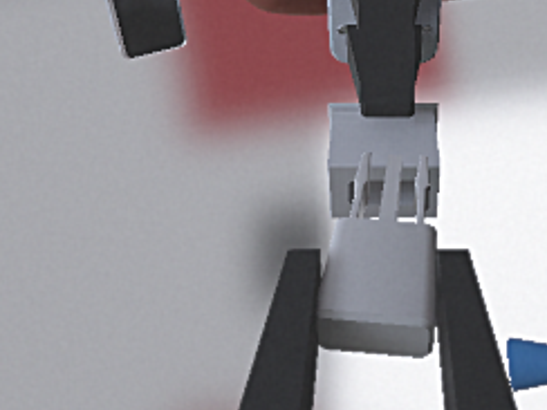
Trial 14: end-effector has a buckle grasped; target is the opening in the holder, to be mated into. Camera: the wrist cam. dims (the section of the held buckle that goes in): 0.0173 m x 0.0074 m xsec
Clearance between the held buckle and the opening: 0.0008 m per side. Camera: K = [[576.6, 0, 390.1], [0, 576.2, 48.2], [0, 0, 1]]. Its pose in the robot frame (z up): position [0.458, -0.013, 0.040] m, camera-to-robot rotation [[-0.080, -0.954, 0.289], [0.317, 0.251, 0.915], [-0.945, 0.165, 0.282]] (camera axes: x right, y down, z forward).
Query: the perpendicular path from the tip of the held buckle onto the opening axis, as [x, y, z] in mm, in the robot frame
[-9.6, 9.0, 6.8]

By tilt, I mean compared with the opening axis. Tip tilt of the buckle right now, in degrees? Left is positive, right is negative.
-6°

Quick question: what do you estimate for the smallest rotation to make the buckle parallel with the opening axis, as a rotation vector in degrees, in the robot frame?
[4, -3, -5]

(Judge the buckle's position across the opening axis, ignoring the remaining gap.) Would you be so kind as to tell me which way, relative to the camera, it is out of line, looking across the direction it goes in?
Toward the camera

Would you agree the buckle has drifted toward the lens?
Yes

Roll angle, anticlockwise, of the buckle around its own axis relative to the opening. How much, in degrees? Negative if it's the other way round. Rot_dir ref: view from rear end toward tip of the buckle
0

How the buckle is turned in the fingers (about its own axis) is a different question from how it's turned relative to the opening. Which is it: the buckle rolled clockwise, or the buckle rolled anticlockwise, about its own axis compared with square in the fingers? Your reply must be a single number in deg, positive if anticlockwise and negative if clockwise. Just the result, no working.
0

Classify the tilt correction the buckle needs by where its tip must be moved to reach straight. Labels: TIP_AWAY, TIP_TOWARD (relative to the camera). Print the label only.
TIP_TOWARD

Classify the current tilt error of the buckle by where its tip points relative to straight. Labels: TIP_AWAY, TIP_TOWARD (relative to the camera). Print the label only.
TIP_AWAY
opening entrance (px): (383, 193)
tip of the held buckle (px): (395, 166)
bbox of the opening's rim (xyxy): [348, 180, 419, 205]
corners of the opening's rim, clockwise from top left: (348, 180), (419, 180), (418, 205), (348, 205)
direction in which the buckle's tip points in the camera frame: [0.09, -0.46, 0.88]
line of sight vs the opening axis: 45°
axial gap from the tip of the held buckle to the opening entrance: 5.7 mm
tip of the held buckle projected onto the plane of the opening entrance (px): (394, 150)
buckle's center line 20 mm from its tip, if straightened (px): (397, 230)
